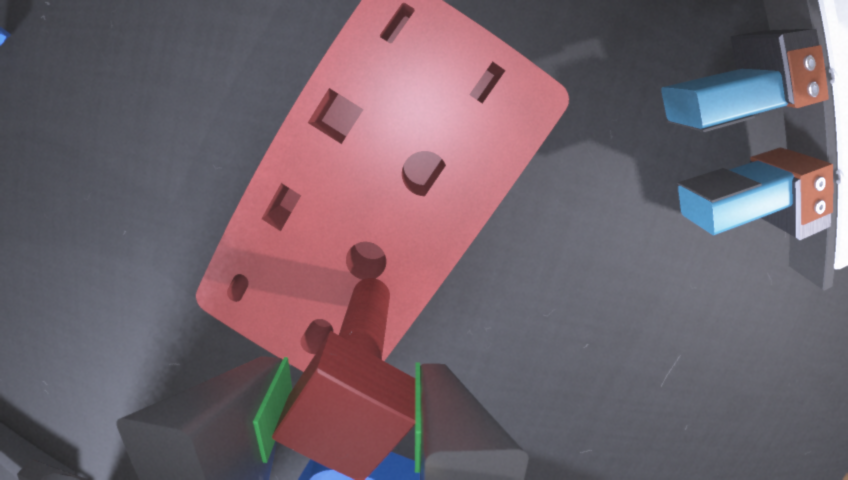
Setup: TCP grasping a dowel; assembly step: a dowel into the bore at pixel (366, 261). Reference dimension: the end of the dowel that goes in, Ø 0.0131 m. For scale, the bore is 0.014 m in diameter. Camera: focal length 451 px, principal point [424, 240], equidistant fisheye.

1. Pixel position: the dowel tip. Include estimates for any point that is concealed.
[371, 294]
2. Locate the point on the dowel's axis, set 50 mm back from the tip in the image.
[353, 373]
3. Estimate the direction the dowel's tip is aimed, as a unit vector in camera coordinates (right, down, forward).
[-0.02, -0.29, 0.96]
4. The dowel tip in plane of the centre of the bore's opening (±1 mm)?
yes
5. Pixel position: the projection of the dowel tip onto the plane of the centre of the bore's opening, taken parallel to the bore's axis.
[371, 294]
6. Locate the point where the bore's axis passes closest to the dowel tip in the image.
[366, 261]
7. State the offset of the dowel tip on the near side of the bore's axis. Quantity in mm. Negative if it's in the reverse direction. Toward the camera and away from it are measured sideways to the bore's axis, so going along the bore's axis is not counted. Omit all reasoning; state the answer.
-11
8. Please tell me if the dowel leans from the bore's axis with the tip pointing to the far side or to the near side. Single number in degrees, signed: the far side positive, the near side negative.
0
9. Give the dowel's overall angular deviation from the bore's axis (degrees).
0 deg
